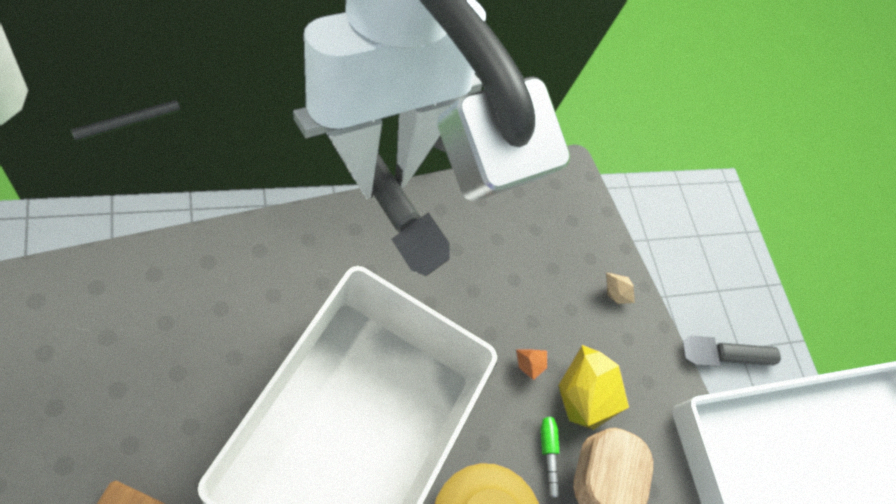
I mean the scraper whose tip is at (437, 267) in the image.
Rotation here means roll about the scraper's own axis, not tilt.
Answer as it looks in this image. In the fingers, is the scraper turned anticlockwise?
yes
